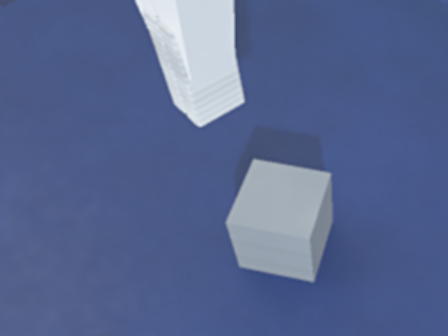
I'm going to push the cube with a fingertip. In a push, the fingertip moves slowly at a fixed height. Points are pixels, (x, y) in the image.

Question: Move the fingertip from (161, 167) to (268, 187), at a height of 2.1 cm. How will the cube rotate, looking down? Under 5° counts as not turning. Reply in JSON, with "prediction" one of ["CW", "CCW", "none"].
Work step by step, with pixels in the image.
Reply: In the image, it goes mostly right.
The center of mass is at (284, 221). Projected to the push's height, it's at (281, 206).
The push's line passes above the center of mass.
Pushing right, above the center of mass, turns it clockwise.
Answer: {"prediction": "CW"}
